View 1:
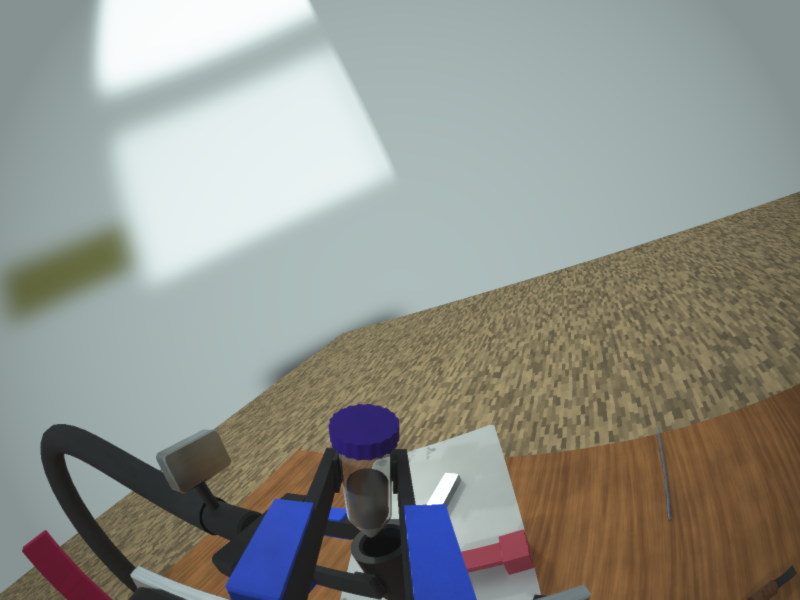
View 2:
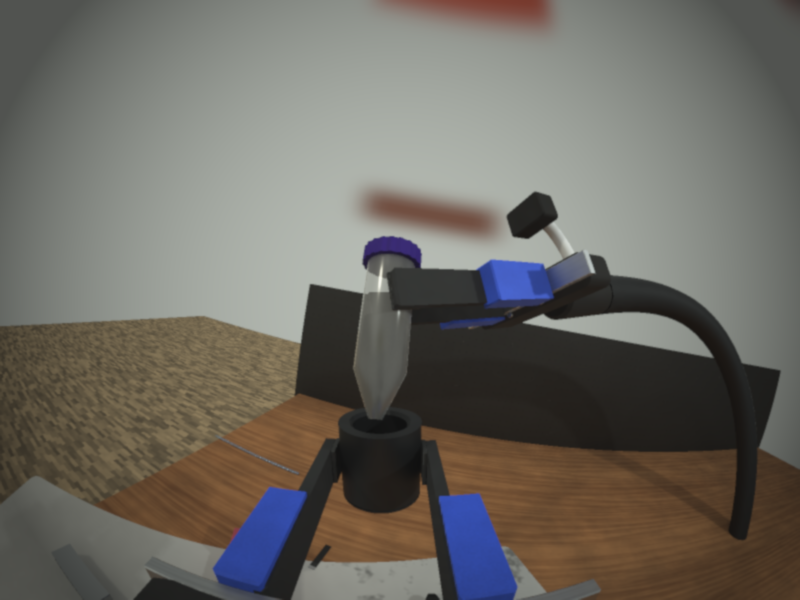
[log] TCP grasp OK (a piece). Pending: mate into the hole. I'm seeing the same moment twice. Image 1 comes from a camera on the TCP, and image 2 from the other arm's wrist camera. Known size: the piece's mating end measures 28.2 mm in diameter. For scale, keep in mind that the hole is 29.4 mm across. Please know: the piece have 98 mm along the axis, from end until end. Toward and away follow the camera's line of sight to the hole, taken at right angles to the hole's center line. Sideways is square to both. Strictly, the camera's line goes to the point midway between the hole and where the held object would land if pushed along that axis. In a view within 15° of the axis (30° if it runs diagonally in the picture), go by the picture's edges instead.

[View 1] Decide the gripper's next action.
Swing the piece's tail end 13° left and 21° away from the camera, pivoting on its leading end. Move the piece 4 mm right and 7 mm toward the camera. Then push it straight in.

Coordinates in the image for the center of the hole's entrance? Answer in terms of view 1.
(381, 540)

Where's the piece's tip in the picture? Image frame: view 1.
(371, 533)

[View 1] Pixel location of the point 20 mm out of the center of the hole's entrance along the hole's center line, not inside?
(370, 519)

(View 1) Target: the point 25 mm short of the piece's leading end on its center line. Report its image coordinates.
(369, 512)

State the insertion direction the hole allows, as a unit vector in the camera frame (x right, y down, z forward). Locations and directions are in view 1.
[0.34, 0.94, 0.00]

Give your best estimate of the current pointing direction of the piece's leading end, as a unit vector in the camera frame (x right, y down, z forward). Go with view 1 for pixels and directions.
[-0.02, 0.97, 0.24]

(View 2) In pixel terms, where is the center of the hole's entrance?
(379, 420)

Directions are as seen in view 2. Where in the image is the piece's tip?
(375, 419)

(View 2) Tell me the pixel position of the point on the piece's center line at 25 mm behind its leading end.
(379, 372)

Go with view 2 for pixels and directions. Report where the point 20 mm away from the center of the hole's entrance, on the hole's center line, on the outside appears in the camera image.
(379, 386)

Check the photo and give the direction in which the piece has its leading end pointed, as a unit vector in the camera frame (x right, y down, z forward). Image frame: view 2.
[-0.09, 0.92, -0.39]

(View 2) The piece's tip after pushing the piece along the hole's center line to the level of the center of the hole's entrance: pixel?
(375, 426)

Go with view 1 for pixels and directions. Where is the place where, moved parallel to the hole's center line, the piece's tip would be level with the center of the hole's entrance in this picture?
(373, 537)
